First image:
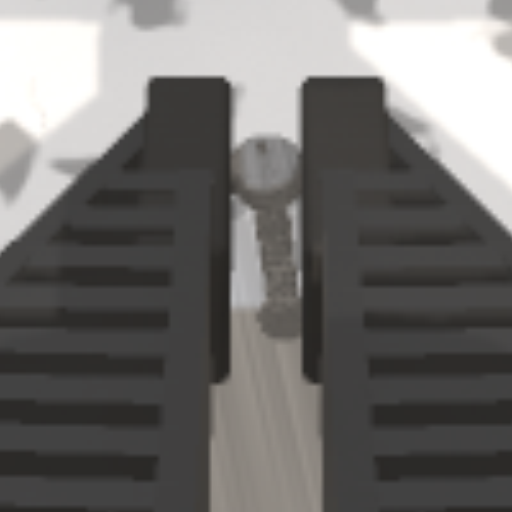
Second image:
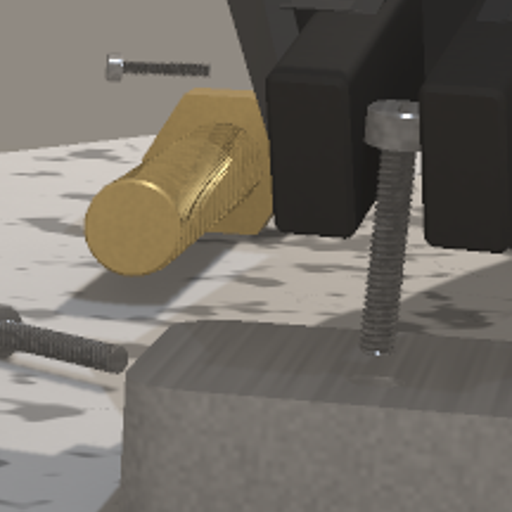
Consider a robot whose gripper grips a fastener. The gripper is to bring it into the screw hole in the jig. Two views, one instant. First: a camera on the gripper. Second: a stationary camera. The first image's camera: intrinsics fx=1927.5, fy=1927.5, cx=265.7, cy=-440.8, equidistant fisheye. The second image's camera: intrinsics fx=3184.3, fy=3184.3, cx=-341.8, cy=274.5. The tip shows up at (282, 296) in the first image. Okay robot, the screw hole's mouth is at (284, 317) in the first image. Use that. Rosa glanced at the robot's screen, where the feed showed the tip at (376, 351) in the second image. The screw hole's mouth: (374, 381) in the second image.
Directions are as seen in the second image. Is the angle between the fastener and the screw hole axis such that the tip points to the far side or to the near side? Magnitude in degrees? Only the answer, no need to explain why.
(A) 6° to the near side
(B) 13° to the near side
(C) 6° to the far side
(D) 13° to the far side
C
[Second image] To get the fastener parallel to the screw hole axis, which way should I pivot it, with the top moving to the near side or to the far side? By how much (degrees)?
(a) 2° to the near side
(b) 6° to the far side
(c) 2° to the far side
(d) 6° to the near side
b
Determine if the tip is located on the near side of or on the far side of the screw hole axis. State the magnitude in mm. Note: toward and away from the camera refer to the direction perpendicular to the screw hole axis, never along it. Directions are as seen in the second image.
Near side, 0.7 mm
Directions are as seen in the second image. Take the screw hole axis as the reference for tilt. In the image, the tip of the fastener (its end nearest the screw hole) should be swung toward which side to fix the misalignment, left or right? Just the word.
right
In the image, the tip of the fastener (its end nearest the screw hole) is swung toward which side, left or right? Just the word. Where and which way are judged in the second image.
left
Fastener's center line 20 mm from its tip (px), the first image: (265, 163)
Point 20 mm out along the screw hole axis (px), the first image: (286, 205)
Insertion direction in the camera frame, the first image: [0.00, 0.76, 0.65]
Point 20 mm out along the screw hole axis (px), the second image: (389, 138)
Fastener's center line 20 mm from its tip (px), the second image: (403, 112)
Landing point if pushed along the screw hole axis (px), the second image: (374, 383)
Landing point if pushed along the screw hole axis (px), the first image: (282, 310)
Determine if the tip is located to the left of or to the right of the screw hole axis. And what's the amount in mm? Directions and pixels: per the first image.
Left, 0.2 mm
